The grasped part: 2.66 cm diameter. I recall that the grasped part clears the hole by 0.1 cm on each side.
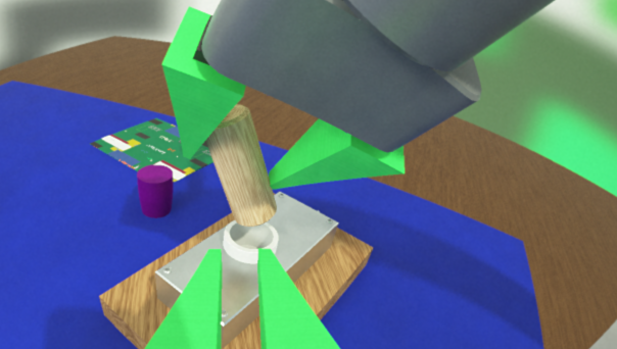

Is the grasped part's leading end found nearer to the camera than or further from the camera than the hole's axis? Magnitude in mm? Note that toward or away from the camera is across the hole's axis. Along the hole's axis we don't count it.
3.3 mm nearer

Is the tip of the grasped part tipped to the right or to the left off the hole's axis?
Right

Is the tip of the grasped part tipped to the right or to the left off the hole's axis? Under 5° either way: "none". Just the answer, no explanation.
Right

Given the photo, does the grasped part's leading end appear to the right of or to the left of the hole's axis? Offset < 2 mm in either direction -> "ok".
ok

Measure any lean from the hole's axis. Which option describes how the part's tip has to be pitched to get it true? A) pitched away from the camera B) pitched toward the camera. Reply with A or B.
B

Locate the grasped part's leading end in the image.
(256, 214)

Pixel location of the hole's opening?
(251, 234)

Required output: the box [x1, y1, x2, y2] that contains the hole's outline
[229, 220, 273, 249]

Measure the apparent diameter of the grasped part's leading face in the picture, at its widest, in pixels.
37

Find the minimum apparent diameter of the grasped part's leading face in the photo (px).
22

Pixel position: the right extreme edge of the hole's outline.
(273, 237)

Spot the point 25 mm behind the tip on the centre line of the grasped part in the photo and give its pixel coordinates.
(245, 180)

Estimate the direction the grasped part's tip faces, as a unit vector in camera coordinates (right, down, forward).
[0.27, 0.74, 0.62]

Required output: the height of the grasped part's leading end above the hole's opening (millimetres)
18.8

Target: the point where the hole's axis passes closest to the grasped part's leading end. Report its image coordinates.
(255, 210)
